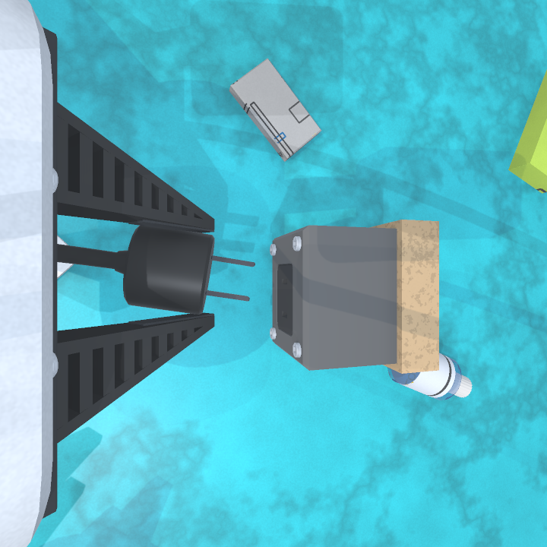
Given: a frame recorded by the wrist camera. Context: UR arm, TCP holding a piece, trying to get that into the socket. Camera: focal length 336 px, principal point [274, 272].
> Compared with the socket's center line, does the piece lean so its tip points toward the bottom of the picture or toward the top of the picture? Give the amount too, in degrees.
Down, 9.4°
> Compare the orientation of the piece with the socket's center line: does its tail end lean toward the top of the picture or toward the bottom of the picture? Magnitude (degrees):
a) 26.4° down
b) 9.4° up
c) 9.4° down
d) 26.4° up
b
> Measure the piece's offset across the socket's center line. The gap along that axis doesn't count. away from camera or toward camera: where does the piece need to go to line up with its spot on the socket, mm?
away from camera, 2.1 mm
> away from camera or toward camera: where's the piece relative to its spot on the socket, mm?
toward camera, 2.1 mm
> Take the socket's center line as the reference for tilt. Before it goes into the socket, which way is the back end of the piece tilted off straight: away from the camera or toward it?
The back end is tilted 5.9° away from the camera.
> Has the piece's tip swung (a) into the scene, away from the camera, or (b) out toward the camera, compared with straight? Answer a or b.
b
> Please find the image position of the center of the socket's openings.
[284, 298]
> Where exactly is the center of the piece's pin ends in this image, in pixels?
[251, 281]
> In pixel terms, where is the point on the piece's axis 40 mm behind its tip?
[139, 264]
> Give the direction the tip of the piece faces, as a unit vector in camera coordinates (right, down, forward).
[0.98, 0.16, 0.15]
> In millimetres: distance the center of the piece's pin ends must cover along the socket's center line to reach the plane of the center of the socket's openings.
13.1 mm
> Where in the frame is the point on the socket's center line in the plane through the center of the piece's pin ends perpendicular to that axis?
[250, 298]
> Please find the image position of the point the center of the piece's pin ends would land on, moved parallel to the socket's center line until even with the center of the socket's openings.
[285, 281]
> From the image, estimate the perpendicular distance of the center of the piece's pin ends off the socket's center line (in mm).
6.6 mm
